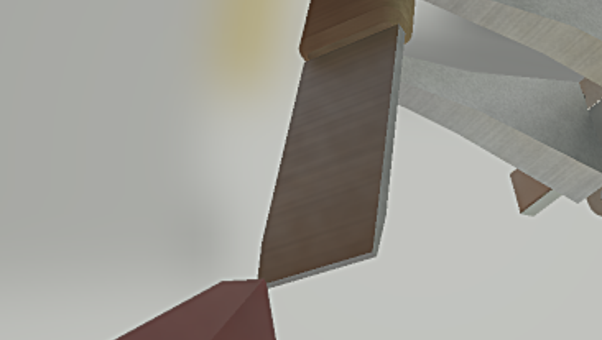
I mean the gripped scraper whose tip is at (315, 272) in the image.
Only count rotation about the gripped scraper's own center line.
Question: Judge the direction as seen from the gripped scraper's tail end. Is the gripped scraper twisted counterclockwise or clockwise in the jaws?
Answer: Counterclockwise
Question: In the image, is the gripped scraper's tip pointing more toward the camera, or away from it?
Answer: Toward
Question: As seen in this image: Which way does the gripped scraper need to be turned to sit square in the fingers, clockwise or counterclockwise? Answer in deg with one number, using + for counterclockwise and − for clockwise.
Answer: 27
